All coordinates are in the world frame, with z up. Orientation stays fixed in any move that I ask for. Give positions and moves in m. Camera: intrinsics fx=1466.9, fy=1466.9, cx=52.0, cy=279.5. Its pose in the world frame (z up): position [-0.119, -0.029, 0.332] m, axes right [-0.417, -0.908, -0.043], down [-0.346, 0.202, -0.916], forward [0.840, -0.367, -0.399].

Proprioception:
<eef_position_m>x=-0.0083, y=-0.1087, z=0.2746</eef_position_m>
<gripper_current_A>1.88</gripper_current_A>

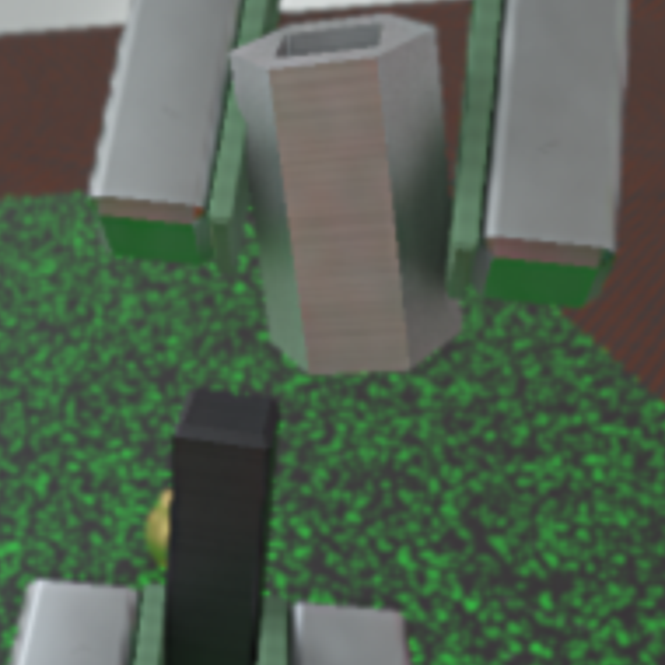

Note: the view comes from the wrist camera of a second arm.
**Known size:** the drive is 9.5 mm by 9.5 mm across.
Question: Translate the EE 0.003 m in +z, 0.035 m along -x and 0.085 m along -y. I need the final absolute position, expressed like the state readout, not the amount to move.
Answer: x=-0.0433, y=-0.1937, z=0.2776
